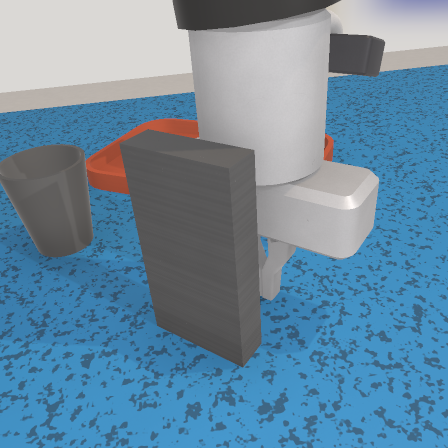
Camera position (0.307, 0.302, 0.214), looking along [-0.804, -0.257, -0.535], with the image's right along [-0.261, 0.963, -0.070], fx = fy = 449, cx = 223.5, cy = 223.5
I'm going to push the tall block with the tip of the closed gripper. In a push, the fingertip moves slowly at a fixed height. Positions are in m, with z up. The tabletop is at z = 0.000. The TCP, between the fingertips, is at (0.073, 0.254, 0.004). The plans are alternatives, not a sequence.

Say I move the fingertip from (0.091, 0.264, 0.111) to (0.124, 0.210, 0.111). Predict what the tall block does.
It starts to tip over.

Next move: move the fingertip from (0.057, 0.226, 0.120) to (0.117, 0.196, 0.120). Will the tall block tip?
Yes.

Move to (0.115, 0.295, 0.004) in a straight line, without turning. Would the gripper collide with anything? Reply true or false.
true

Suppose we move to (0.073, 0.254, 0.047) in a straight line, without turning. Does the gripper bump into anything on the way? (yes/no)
no

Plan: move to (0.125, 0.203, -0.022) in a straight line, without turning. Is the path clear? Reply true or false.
false
